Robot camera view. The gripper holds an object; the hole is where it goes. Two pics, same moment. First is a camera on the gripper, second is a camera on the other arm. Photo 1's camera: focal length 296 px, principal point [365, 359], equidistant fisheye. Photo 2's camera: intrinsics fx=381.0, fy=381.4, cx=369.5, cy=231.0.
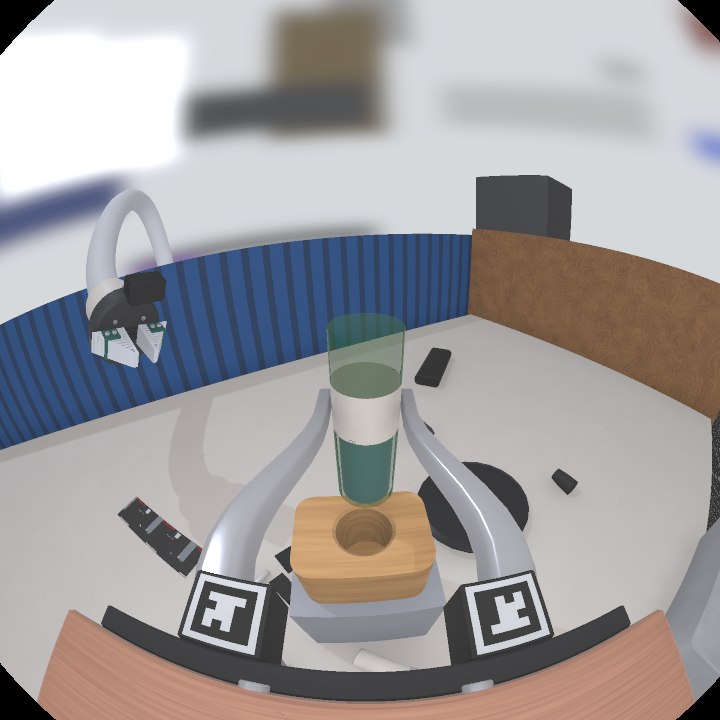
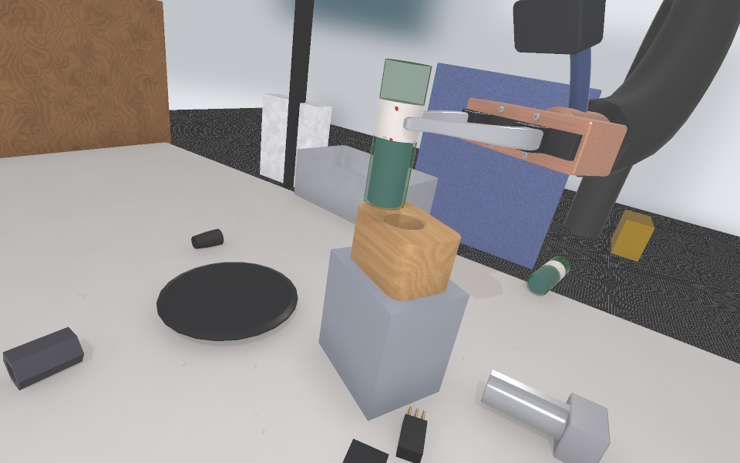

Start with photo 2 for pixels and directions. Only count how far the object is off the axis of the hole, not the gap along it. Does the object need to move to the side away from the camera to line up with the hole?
Yes
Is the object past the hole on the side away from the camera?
No
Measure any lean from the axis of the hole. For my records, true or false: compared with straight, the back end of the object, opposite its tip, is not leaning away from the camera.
False
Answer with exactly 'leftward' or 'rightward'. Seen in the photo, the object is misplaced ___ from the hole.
leftward
